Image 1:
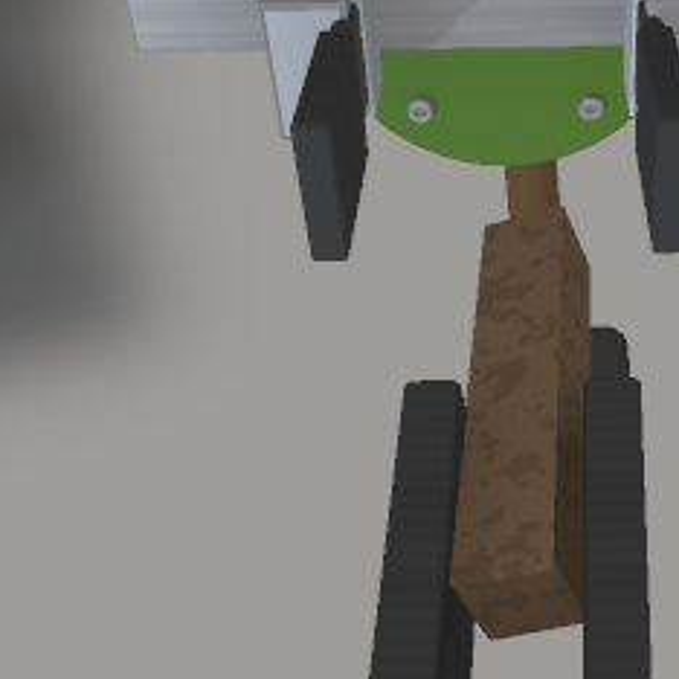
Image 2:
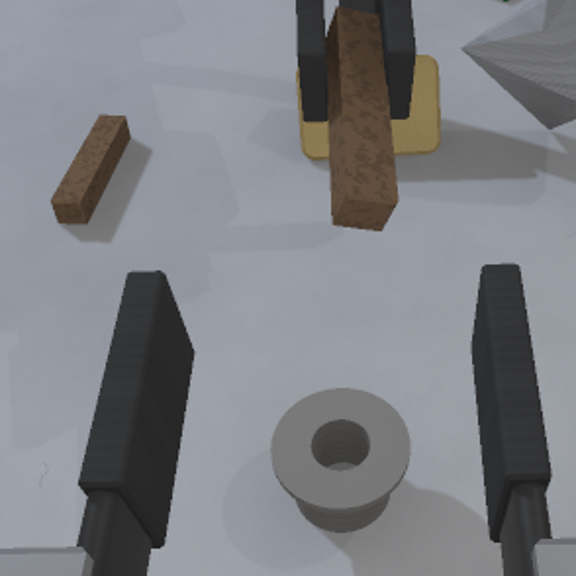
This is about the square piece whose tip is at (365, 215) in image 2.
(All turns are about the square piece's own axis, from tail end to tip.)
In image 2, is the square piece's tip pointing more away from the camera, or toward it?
Toward
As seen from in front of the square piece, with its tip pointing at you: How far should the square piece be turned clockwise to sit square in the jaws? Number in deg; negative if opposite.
-17
